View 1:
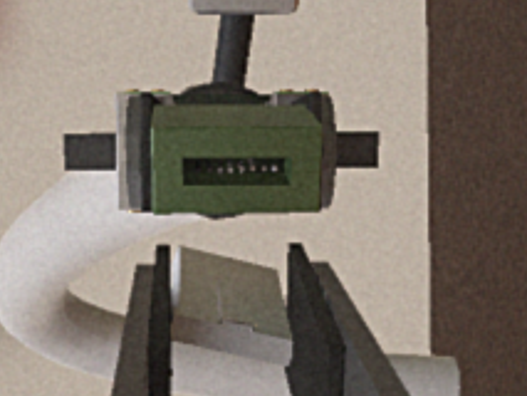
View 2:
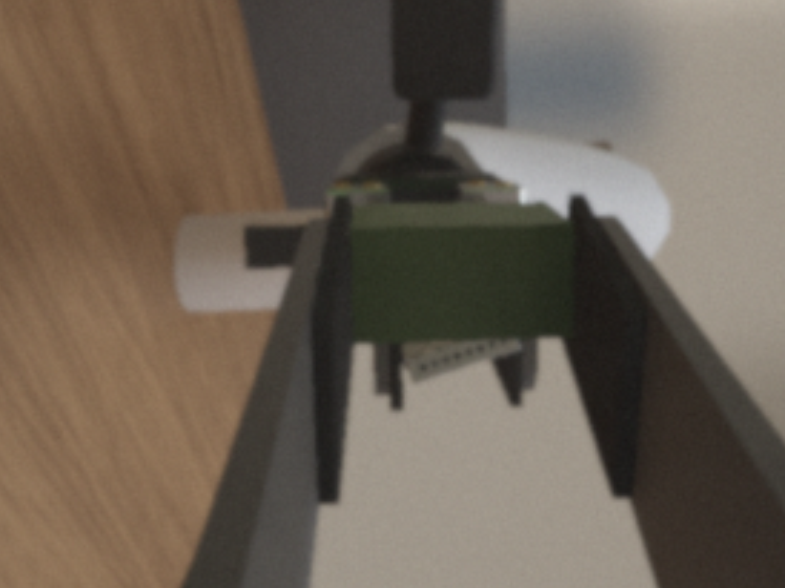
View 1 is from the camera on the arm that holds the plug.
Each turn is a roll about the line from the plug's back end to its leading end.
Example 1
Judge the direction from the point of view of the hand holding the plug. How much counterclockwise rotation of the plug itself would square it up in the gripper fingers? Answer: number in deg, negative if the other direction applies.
16

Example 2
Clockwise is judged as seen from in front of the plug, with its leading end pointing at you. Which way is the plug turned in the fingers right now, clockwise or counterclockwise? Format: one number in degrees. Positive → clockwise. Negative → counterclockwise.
-16

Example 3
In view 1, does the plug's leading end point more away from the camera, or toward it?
away

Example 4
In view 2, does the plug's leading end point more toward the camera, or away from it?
toward

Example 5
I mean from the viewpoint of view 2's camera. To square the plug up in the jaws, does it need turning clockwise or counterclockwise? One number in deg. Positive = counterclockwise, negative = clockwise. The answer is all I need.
-16
